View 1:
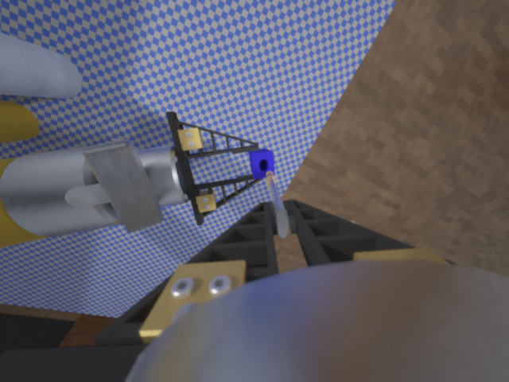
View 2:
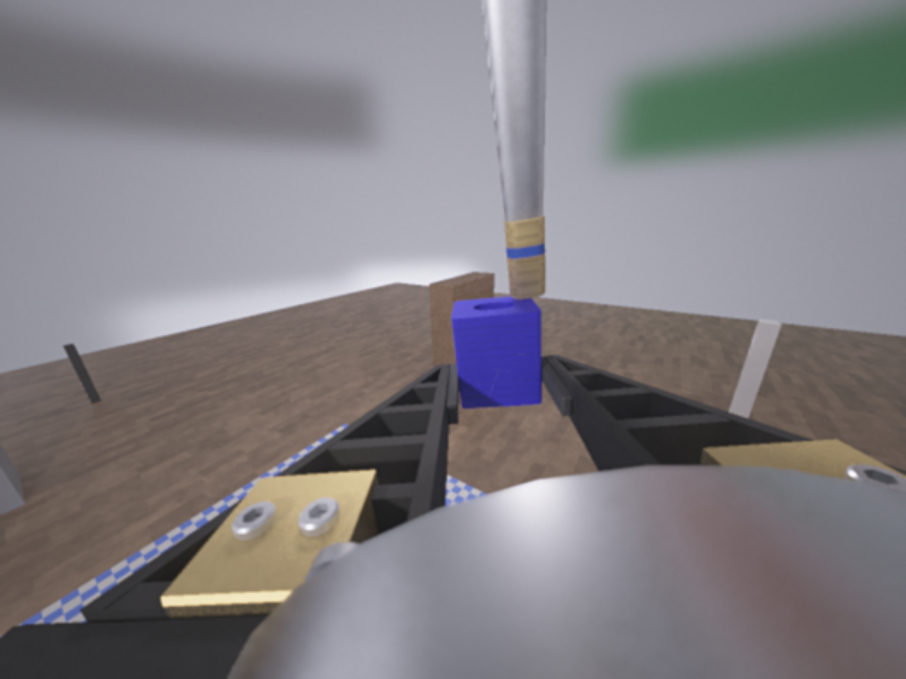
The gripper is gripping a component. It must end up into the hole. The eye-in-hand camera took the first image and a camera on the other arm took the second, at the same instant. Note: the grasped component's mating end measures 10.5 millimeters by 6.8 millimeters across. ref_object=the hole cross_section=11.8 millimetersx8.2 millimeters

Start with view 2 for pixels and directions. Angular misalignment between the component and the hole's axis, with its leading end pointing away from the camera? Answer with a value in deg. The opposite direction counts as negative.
+9
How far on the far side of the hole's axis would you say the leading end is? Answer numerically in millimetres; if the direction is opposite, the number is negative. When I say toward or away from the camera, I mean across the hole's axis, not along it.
+5.6
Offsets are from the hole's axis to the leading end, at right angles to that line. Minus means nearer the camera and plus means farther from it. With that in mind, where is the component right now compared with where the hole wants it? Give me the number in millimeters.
+5.6 mm
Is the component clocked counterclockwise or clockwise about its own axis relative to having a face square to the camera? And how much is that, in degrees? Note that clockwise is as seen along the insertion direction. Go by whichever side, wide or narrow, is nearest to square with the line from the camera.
Counterclockwise, 9°
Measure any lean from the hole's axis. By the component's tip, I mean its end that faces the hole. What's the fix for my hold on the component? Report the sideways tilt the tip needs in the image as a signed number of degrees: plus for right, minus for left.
-2°
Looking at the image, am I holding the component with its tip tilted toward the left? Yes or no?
No
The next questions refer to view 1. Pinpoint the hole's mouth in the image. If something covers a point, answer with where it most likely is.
[263, 165]
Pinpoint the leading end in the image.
[269, 176]
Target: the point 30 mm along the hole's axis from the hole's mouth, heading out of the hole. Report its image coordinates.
[271, 173]
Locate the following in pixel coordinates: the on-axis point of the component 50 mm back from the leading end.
[274, 193]
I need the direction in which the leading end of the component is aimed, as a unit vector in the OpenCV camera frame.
[0.02, -0.31, 0.95]
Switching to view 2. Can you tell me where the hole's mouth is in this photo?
[493, 305]
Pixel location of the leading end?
[527, 294]
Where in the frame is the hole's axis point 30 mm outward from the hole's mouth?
[486, 191]
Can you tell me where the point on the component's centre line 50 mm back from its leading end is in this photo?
[517, 81]
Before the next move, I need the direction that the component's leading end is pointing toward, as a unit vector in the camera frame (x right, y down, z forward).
[0.16, 0.87, 0.47]
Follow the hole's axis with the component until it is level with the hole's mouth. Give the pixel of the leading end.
[527, 299]
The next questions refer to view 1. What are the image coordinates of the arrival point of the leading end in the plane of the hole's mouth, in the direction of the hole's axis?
[269, 175]
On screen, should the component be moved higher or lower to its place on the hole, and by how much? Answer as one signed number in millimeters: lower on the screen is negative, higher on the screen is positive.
+9.9 mm
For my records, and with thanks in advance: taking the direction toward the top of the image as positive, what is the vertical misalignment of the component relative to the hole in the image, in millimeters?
-9.9 mm
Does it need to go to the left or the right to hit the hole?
left
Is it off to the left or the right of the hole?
right
